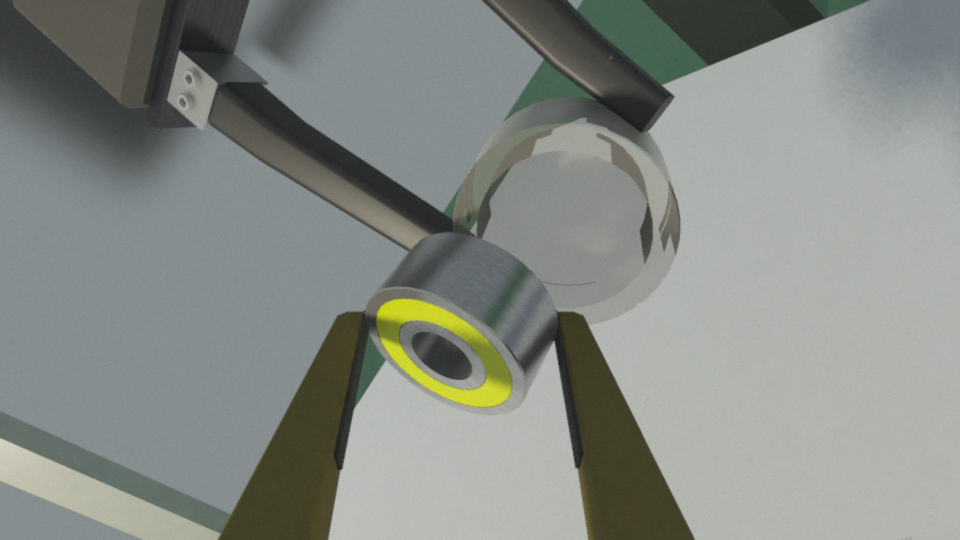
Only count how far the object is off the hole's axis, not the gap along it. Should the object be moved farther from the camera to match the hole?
No

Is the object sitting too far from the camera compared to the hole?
Yes

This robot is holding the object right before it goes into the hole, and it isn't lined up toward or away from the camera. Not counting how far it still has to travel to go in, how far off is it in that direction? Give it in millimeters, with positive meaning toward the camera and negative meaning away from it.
-17.0 mm

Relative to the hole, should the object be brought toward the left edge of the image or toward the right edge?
It should be brought toward the right edge.

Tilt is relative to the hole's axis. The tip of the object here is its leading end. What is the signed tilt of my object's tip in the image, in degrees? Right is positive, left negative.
14°

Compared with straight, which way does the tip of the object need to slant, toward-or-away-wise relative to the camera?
Away from the camera

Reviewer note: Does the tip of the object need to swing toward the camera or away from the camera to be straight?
The tip needs to swing 17° away from the camera.
